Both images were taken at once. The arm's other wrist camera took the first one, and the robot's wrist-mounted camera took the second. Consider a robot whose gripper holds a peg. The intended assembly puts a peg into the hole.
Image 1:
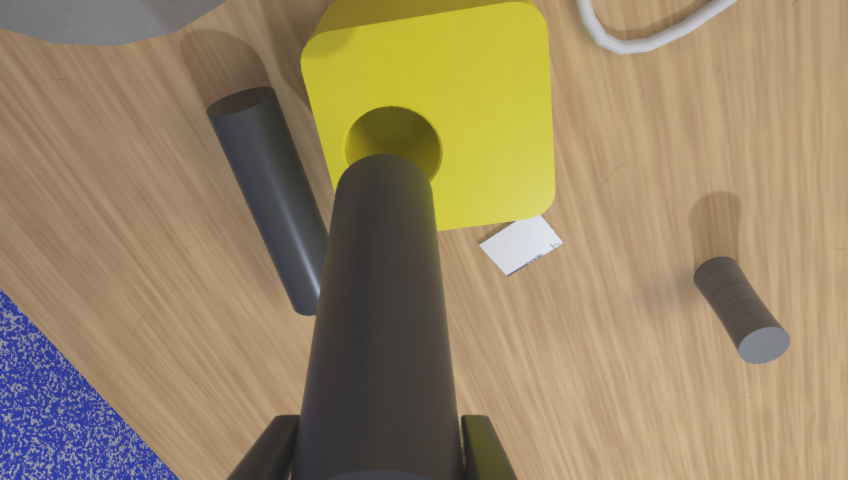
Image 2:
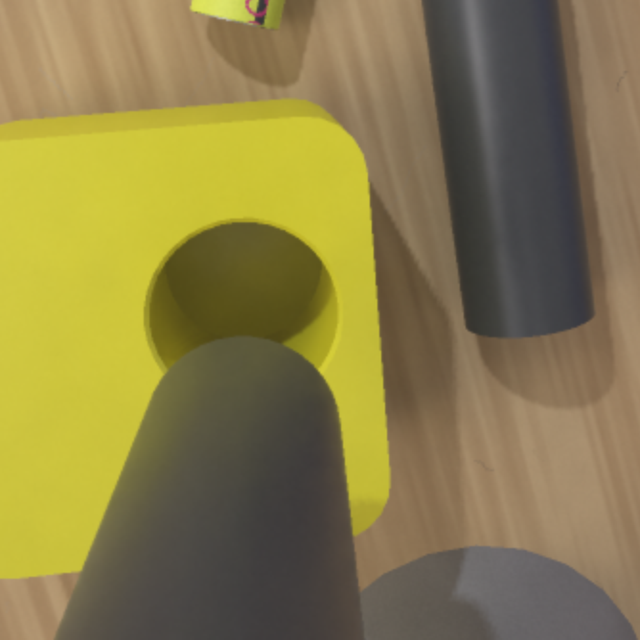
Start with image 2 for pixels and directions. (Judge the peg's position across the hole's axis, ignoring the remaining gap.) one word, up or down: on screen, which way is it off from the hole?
down
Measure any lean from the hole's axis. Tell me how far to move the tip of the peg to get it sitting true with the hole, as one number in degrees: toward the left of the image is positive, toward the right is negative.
2.6°
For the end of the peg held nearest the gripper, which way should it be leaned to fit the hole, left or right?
right
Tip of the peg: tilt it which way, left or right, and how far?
2.6° to the left
